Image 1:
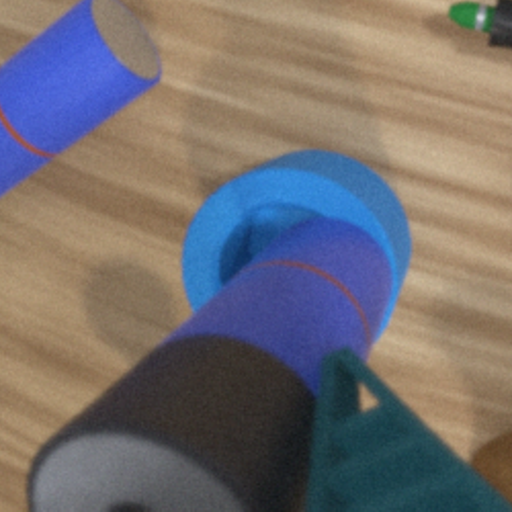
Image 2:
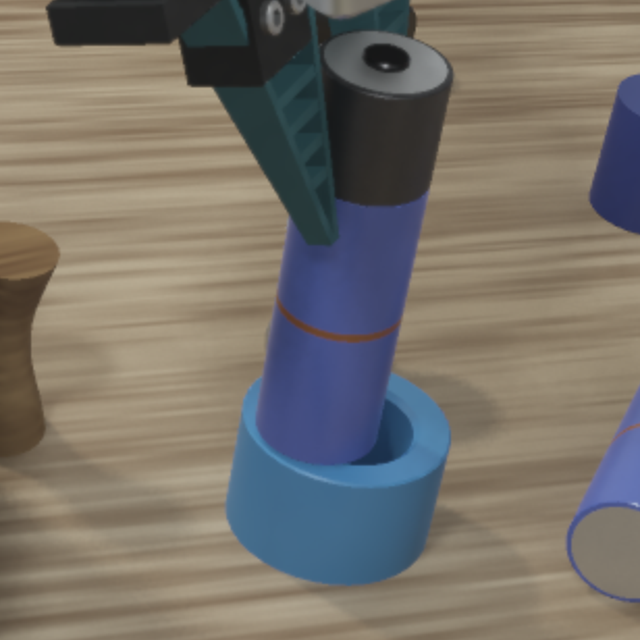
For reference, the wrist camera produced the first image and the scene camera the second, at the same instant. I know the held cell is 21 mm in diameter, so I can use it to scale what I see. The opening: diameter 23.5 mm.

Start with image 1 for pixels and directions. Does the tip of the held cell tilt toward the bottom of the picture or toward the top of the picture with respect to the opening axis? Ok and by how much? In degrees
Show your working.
Tip at x=327, y=279
50 mm back along its center line: x=226, y=426
If it were straight, that would be at x=218, y=427
The difference has a component of 1.9 px toward the top of the picture
At about 8.52 px/mm, that's 1.9 / 8.52 = 0.2 mm
Its rear end leans asin(0.2 / 50) = 0° that way
=> 0 degrees
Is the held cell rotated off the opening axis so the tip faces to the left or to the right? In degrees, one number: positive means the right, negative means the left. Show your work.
Tip at x=327, y=279
50 mm back along its center line: x=226, y=426
If it were straight, that would be at x=218, y=427
The difference has a component of 7.9 px to the right
At about 9.77 px/mm, that's 7.9 / 9.77 = 0.8 mm
Its rear end leans asin(0.8 / 50) = 1° that way, so its tip points to the left
=> -1
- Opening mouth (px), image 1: x=284, y=278
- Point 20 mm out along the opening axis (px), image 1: x=245, y=320
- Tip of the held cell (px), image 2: x=315, y=428
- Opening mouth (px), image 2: x=347, y=419
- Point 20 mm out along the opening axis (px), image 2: x=367, y=323
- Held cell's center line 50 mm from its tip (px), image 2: x=364, y=175
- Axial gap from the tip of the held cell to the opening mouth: 0.7 mm
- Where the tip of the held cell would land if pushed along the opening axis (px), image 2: x=315, y=431
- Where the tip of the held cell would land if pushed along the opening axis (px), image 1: x=328, y=278
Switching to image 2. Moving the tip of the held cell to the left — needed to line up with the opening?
No
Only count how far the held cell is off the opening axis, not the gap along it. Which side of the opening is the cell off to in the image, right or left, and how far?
Left, 5.0 mm
